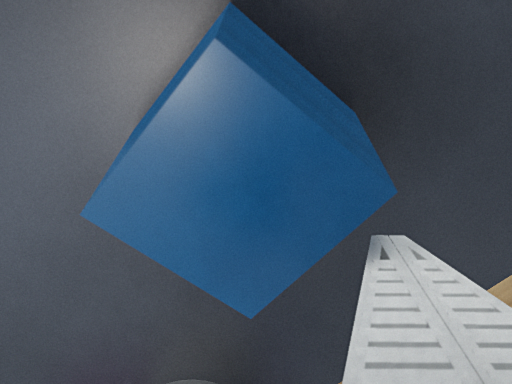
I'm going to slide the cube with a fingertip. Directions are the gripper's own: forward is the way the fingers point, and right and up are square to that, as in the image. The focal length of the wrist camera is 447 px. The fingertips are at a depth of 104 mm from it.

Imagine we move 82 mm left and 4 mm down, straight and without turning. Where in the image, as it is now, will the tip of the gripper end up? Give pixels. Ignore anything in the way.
[37, 255]

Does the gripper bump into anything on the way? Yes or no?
Yes

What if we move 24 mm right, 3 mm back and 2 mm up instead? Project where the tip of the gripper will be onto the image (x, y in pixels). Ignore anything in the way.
[496, 248]

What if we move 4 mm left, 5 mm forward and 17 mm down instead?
[356, 287]

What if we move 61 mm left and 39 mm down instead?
[141, 357]
